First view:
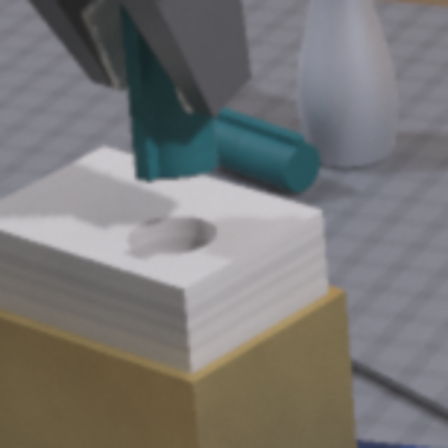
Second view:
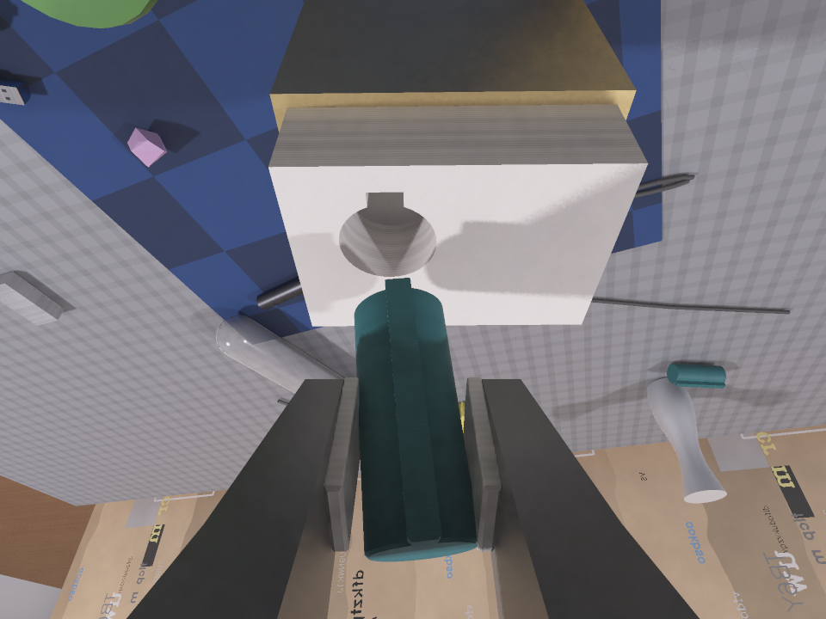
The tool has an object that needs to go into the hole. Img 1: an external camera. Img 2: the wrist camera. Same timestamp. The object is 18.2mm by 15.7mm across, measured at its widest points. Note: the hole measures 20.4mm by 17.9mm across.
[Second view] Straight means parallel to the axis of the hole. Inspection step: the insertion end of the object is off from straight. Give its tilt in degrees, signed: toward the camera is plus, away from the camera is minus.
6°

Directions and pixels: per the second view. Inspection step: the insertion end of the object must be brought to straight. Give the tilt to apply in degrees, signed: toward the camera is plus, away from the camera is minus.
-6°

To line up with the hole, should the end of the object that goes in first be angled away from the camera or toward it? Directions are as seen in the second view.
away

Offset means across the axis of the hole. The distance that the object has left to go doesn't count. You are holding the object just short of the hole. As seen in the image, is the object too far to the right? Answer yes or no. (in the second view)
Yes

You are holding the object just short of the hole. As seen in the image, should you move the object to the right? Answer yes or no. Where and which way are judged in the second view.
No

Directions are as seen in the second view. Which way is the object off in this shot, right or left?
It's off to the right.

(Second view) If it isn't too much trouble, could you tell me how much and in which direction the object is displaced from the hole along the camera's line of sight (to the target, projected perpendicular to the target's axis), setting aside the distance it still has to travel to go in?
5 mm away from the camera

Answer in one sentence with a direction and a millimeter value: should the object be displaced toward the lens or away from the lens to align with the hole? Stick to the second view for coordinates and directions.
It should be displaced 5 mm toward the lens.

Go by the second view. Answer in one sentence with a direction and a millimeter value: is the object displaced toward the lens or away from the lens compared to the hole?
It is displaced 5 mm away from the lens.

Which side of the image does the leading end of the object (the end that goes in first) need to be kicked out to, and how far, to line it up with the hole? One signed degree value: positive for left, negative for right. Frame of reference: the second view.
-6°

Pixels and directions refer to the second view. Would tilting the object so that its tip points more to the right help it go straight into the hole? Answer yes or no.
yes

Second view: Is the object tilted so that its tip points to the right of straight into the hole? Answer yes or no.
no
